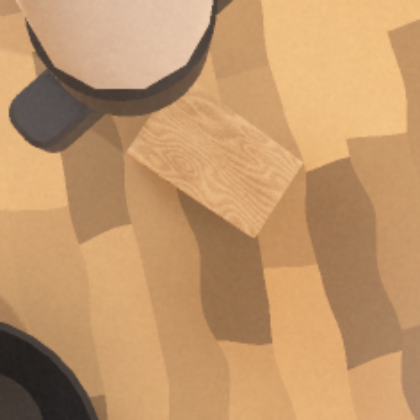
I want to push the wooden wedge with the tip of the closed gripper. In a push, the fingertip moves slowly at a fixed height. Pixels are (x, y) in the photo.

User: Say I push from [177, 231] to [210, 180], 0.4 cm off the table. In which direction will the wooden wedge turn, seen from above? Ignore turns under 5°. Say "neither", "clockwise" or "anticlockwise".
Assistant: anticlockwise
